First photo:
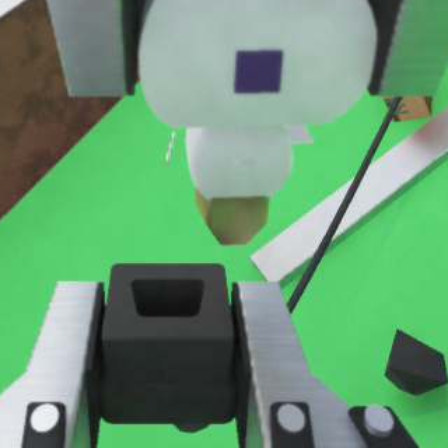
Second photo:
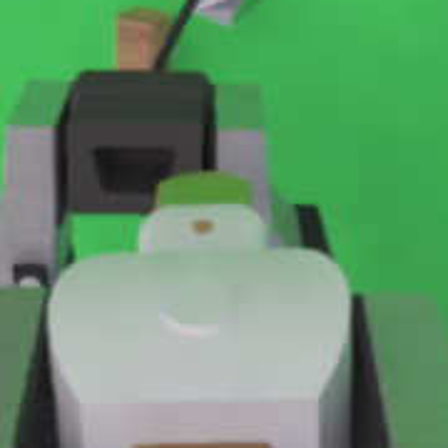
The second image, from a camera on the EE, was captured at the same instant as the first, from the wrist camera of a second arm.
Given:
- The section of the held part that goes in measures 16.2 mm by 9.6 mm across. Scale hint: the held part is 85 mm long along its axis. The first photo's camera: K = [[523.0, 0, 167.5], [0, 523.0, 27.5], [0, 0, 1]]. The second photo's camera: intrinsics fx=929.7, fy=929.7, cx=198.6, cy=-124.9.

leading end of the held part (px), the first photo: [232, 237]
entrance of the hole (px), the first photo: [168, 297]
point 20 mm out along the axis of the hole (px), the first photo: [168, 222]
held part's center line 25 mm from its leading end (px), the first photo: [238, 138]
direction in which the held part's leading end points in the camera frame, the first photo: [0.00, 0.93, 0.37]
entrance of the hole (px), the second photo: [134, 170]
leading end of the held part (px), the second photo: [204, 183]
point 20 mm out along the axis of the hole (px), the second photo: [124, 226]
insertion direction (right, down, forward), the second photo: [0.01, -0.18, 0.98]
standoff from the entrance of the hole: 12.4 mm
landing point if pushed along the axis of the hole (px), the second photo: [205, 151]
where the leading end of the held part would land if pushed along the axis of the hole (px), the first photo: [230, 281]
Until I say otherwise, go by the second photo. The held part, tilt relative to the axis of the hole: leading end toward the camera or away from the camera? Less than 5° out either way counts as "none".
none
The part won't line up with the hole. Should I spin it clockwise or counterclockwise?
Spin it 3° clockwise.
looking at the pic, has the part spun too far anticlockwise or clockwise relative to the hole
anticlockwise
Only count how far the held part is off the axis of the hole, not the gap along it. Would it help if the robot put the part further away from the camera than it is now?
Yes
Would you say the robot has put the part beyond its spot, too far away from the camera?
No
